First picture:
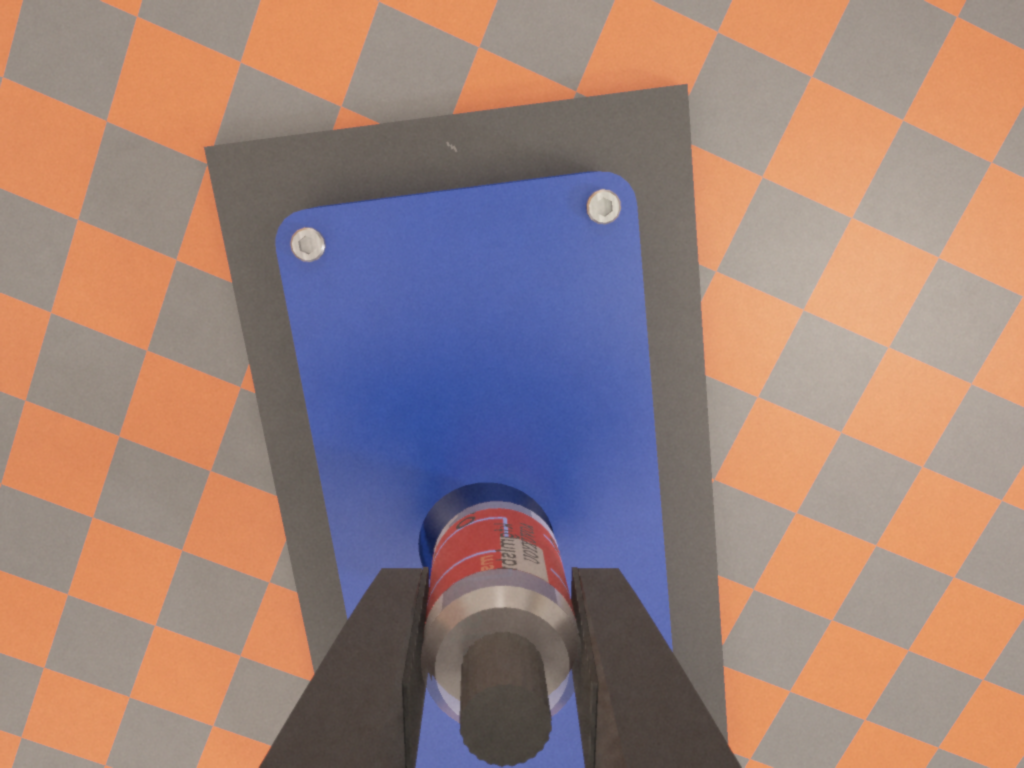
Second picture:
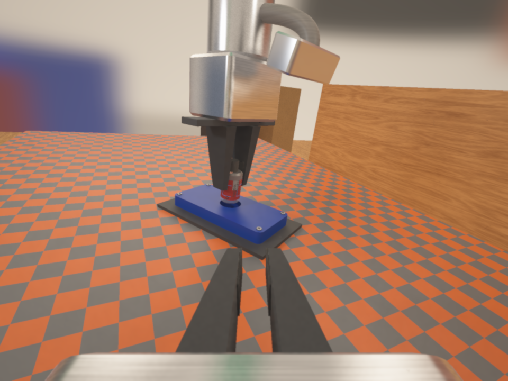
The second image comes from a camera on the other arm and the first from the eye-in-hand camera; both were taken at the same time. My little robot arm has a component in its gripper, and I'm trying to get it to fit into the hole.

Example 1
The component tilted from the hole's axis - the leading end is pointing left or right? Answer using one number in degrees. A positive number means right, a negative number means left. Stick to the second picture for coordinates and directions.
-1

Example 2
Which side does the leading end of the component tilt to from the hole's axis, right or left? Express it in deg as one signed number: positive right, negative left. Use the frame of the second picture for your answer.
-1

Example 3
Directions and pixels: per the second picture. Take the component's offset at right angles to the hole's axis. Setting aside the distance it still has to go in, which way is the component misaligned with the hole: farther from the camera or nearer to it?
Nearer

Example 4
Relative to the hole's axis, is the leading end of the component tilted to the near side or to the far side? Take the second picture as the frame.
Far side

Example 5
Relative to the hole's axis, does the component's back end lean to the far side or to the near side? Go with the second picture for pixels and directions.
Near side
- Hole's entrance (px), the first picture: [486, 546]
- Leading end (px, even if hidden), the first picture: [496, 556]
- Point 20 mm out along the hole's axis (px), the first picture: [486, 604]
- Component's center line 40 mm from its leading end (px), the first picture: [503, 687]
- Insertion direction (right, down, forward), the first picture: [-0.01, -0.26, 0.97]
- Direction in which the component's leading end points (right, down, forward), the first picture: [-0.03, -0.21, 0.98]
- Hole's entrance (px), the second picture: [230, 203]
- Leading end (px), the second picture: [229, 200]
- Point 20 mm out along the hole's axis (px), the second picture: [231, 186]
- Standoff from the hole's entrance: 4.0 mm
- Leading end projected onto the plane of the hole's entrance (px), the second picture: [229, 203]
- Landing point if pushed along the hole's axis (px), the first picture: [496, 546]

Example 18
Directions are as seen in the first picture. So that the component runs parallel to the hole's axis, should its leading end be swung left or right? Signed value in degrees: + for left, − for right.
-1

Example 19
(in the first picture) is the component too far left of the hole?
no

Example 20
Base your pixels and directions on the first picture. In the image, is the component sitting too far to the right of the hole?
Yes
